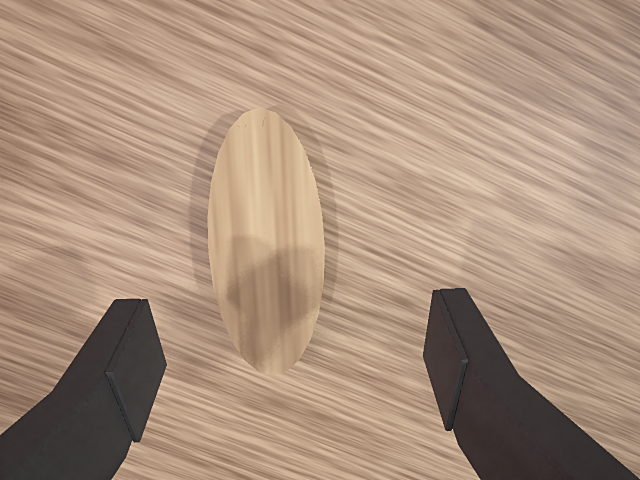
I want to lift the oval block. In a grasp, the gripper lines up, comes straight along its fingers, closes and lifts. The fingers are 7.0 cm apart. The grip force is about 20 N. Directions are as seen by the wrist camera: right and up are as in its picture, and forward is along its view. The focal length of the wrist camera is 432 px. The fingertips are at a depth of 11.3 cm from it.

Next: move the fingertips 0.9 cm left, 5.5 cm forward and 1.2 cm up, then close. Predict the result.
It's held firmly, and lifts cleanly.

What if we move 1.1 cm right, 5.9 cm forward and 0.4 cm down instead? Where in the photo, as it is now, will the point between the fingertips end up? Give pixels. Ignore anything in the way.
[329, 308]

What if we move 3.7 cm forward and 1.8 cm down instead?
[299, 359]
